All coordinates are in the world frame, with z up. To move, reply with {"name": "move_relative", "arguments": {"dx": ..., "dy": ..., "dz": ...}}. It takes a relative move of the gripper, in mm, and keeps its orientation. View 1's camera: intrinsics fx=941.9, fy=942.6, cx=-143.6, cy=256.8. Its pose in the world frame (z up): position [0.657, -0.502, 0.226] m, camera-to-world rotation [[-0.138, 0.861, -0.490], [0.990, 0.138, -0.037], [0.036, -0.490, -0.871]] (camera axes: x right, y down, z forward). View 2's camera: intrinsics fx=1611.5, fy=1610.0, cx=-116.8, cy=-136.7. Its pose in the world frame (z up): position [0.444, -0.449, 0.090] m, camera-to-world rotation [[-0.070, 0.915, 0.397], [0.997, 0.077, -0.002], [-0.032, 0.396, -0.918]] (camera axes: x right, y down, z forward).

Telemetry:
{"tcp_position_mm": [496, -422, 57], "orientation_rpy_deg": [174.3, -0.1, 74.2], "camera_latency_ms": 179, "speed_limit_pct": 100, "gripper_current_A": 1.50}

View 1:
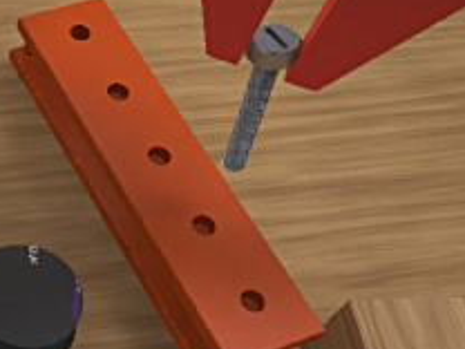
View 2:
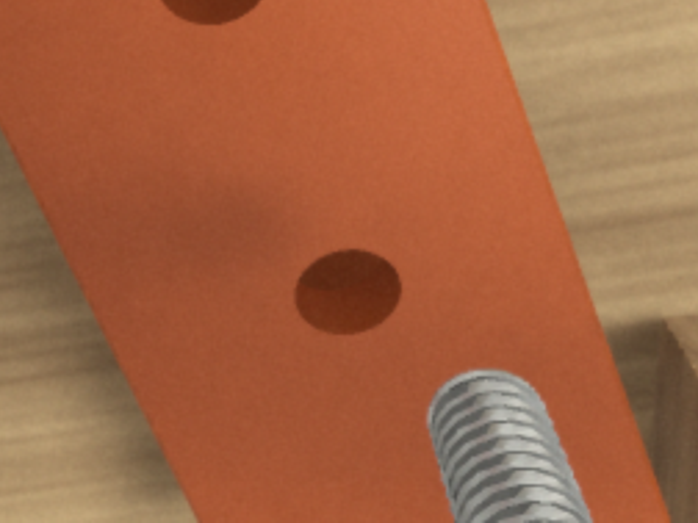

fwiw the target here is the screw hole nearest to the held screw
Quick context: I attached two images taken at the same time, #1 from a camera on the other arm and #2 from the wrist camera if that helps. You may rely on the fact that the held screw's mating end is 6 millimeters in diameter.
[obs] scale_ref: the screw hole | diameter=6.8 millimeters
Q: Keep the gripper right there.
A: {"name": "move_relative", "arguments": {"dx": 0, "dy": 0, "dz": 0}}
